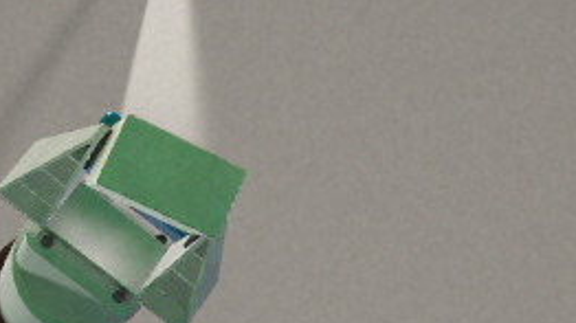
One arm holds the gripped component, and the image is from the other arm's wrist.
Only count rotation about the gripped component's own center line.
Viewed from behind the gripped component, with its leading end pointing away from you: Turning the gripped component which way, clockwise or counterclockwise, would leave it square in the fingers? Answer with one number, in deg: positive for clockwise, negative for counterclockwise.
-13.1
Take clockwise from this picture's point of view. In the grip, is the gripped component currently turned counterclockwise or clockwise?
Counterclockwise
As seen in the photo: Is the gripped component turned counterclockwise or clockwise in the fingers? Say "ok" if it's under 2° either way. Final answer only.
Counterclockwise
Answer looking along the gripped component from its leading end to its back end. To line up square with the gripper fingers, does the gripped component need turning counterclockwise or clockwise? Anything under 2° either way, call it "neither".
Clockwise
